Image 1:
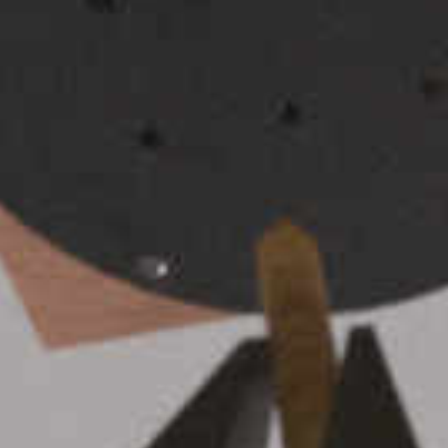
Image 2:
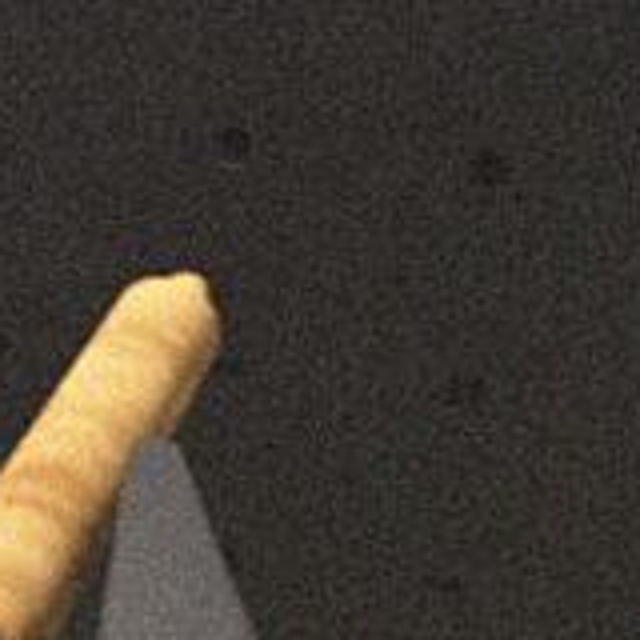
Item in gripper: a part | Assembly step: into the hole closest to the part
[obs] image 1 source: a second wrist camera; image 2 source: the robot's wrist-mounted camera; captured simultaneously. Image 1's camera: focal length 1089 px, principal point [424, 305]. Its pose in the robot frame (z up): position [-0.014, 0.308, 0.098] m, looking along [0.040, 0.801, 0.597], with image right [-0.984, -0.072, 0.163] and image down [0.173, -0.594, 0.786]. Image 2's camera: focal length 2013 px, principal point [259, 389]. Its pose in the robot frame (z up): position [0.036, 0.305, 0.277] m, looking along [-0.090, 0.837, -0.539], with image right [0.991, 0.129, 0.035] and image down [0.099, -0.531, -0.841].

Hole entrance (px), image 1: [289, 113]
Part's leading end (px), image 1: [282, 227]
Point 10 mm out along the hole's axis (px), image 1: [288, 138]
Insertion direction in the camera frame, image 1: [-0.07, -0.59, 0.80]
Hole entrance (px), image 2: [234, 147]
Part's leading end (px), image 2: [189, 293]
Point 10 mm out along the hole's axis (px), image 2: [220, 190]
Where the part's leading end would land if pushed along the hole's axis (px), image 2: [243, 124]
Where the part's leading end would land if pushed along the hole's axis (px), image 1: [288, 126]
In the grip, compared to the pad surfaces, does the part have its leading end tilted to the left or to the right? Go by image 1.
Left
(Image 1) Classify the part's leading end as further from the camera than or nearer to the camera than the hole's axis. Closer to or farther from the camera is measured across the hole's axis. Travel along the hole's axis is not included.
Further
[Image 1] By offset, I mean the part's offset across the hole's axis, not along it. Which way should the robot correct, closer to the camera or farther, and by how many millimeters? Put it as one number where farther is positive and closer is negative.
-2.8 mm
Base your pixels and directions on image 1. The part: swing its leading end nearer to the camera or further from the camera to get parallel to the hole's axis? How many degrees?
1° further
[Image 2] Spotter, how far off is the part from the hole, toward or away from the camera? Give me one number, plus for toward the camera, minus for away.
+2.8 mm
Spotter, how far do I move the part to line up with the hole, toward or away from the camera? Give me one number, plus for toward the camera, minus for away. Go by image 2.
-2.8 mm
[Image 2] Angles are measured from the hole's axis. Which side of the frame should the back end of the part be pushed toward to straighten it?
Right
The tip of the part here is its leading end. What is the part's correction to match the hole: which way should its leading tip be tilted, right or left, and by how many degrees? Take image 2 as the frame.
Left, 7 degrees
